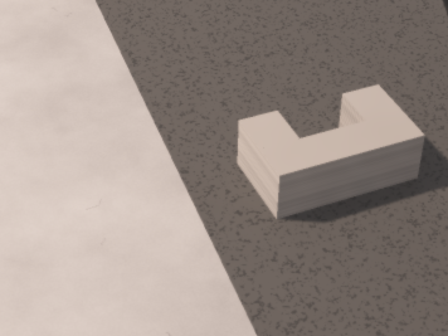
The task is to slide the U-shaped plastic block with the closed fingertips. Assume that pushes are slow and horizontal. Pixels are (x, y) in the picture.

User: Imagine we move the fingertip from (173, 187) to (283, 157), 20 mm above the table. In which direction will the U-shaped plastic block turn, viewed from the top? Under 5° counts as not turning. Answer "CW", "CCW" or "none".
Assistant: none
